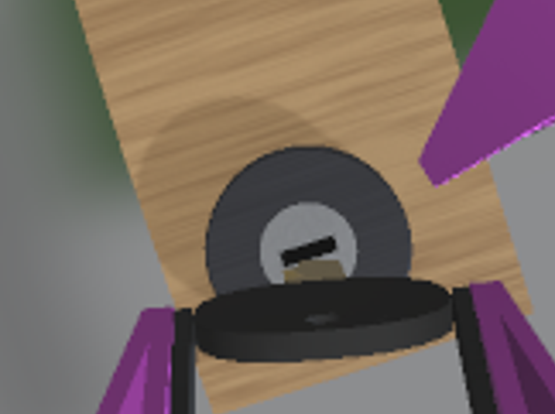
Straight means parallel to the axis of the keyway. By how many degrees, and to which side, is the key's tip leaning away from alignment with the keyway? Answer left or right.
2.0 degrees, left
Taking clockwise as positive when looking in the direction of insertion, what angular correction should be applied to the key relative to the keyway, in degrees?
-13.5°
